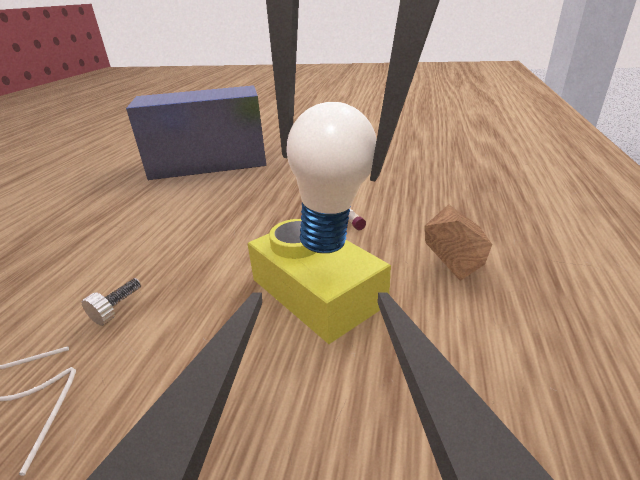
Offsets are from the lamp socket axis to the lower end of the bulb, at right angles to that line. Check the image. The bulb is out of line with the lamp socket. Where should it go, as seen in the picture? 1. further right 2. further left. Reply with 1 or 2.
2
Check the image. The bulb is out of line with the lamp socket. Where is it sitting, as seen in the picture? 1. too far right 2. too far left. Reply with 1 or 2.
1
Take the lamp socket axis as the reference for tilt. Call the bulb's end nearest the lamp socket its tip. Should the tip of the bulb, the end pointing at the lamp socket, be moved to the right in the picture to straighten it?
Yes
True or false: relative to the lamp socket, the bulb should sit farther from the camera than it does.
True
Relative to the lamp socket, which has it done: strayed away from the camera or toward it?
toward
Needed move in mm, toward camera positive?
-26.0 mm
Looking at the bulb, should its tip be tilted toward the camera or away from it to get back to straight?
toward
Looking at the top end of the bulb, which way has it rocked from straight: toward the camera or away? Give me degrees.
Toward the camera, 5°
